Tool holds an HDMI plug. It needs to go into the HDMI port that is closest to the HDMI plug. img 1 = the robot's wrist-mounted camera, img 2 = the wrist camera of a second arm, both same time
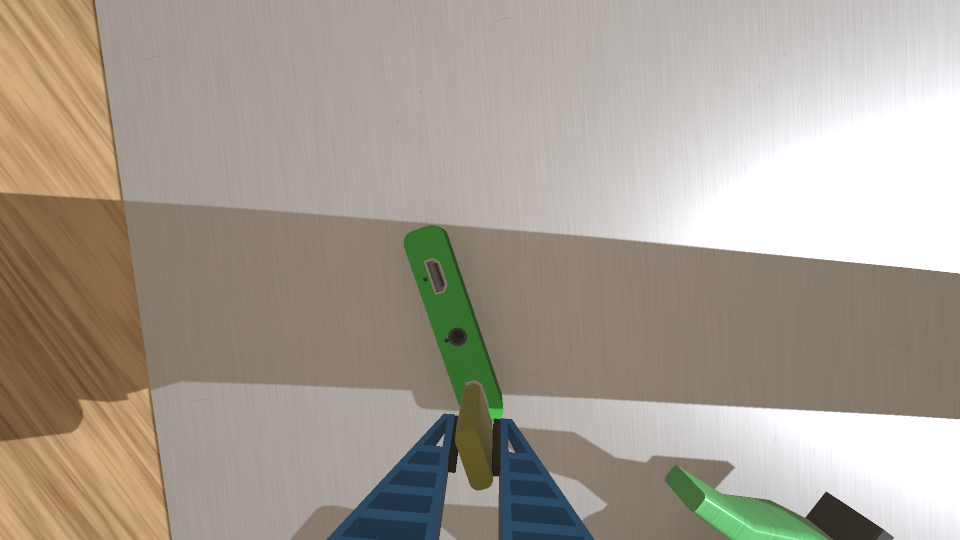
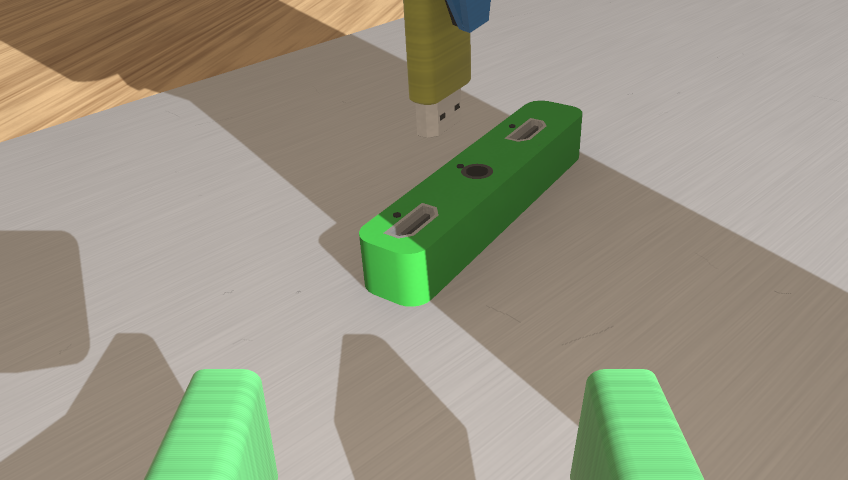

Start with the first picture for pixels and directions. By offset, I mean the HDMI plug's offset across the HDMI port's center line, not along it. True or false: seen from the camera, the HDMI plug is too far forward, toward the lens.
True
